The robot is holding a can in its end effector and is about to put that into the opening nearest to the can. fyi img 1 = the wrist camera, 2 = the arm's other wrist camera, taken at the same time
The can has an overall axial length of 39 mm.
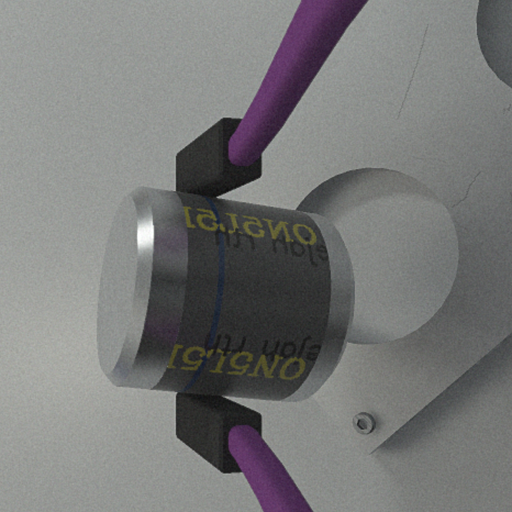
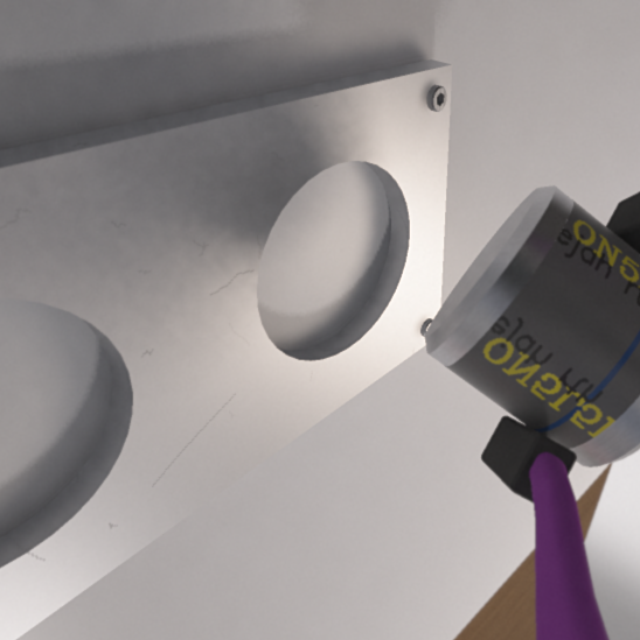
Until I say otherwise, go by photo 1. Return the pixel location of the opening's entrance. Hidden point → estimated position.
[360, 256]

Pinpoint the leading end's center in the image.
[305, 308]

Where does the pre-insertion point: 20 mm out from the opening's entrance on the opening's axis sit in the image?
[321, 254]

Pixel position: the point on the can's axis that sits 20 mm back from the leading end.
[210, 296]

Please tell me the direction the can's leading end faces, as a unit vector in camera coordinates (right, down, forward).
[0.97, 0.12, 0.20]

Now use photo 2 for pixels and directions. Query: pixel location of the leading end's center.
[480, 263]

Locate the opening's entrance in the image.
[342, 265]

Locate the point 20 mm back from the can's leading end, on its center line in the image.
[566, 329]

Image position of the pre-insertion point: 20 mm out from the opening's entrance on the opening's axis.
[424, 302]

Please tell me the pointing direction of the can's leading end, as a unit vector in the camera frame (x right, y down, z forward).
[-0.79, -0.59, -0.16]

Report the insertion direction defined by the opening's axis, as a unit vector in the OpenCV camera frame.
[-0.82, -0.38, 0.42]

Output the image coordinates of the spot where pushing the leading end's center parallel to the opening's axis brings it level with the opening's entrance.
[371, 219]

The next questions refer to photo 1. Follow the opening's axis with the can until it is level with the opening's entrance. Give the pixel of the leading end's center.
[357, 303]

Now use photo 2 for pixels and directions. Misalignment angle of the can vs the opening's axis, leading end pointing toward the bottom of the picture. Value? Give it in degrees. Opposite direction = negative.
-13.8

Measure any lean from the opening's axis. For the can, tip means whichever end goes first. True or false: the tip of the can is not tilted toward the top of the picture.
False

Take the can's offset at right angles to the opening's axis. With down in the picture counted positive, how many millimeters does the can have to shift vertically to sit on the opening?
10 mm

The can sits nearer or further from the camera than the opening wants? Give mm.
Further, 3 mm.

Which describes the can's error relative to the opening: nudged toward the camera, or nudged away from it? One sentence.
It's nudged away from the camera.

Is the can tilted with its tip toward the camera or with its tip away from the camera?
It's tilted 33.3° with its tip toward the camera.

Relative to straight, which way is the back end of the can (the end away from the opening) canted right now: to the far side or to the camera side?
Far side

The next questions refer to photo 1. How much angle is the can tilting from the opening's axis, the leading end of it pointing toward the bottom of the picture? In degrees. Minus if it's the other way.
8.1

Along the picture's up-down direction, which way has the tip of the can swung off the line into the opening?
Downward
